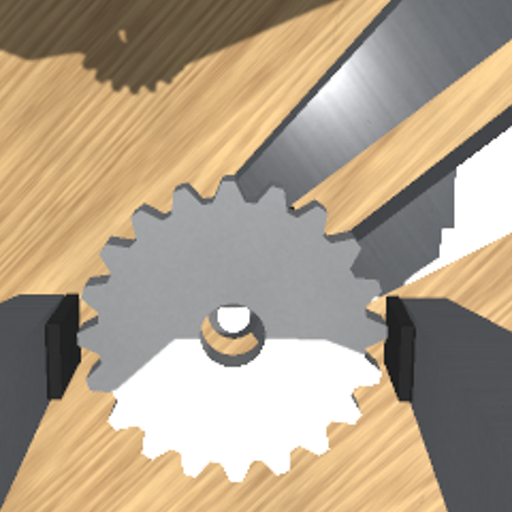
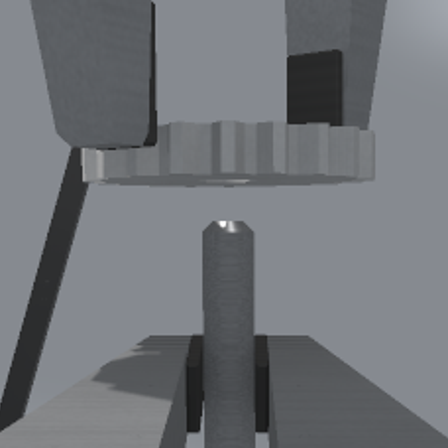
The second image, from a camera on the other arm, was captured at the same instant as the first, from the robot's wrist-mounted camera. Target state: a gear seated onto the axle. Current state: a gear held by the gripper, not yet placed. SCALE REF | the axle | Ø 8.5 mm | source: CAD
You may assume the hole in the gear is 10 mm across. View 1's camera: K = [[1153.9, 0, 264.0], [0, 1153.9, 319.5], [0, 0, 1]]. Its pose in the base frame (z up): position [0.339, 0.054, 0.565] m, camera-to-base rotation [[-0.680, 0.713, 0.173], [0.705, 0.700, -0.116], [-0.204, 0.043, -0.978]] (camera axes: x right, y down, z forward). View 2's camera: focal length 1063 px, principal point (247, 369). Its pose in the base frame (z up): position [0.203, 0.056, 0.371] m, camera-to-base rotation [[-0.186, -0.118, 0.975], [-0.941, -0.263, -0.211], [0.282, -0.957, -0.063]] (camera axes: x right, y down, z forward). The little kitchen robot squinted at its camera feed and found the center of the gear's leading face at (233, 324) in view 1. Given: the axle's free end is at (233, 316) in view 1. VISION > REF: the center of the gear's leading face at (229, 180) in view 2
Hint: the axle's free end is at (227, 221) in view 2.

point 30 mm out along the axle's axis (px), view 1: (230, 369)
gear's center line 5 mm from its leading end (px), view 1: (232, 332)
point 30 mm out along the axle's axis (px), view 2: (226, 29)
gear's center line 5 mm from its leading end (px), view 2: (228, 149)
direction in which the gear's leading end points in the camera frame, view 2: [0.01, 0.99, 0.13]
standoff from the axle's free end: 6.4 mm
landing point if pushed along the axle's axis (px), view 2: (229, 221)
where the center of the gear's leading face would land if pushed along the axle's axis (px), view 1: (233, 314)
